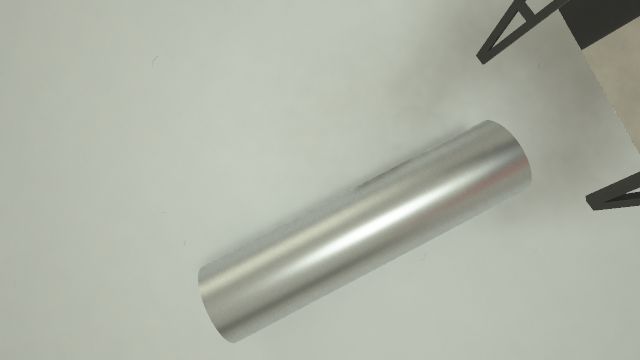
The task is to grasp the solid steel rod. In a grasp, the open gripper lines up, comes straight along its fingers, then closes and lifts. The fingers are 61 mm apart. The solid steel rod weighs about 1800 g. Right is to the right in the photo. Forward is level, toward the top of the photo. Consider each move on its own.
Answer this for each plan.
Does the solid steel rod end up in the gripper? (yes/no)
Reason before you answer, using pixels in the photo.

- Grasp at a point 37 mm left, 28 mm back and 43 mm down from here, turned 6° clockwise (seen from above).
Open fingertips: (375, 151) and (439, 264)
Their height above the table: 40 mm
Way in: clear.
The fingers overlap it by 7 mm from their tips.
They meet a corner or a slope.
That's too steep for friction to hold.
Answer: no

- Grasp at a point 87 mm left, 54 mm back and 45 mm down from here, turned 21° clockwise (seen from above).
Open fingertips: (287, 199) and (319, 324)
Their height above the table: 37 mm
Way in: clear.
The fingers overlap it by 11 mm from their tips.
They meet a corner or a slope.
That's too steep for friction to hold.
Answer: no
